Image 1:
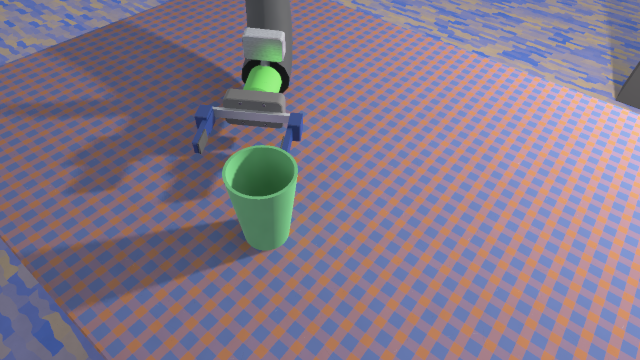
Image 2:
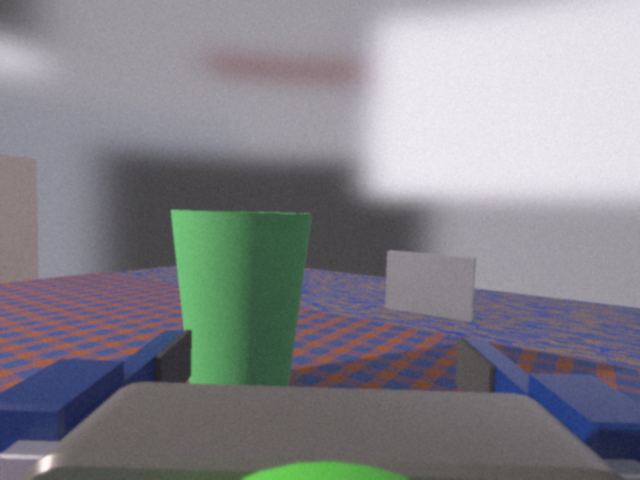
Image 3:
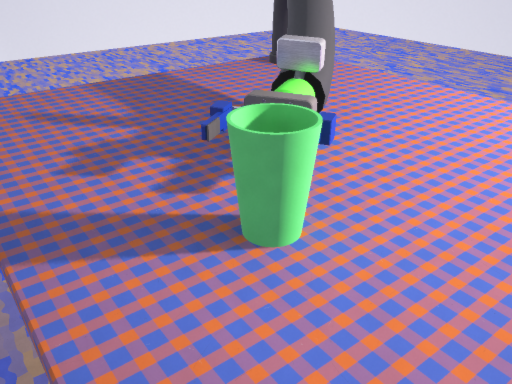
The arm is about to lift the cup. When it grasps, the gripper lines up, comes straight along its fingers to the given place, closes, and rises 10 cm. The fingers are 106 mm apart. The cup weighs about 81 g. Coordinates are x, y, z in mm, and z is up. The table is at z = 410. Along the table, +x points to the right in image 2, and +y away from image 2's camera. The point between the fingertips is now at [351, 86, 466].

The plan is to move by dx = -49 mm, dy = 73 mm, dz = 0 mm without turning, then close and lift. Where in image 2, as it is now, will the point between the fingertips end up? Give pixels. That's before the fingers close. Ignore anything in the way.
[238, 310]

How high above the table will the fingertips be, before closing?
55 mm

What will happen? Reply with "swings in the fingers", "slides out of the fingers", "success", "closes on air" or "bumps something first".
success

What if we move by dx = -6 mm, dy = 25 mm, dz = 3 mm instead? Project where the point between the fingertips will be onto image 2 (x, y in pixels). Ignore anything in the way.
[311, 330]
